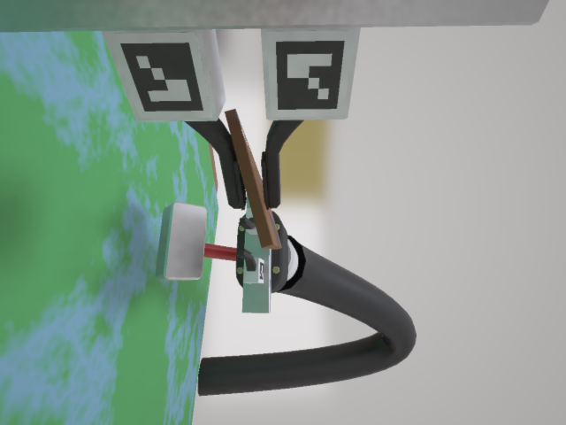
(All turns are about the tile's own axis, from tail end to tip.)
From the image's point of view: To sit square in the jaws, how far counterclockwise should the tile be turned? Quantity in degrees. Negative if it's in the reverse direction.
-16

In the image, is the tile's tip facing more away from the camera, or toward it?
away

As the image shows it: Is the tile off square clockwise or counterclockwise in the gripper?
counterclockwise

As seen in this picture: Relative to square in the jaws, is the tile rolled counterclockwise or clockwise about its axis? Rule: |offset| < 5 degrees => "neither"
counterclockwise

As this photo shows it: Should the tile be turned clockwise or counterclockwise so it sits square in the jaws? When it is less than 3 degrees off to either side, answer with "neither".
clockwise
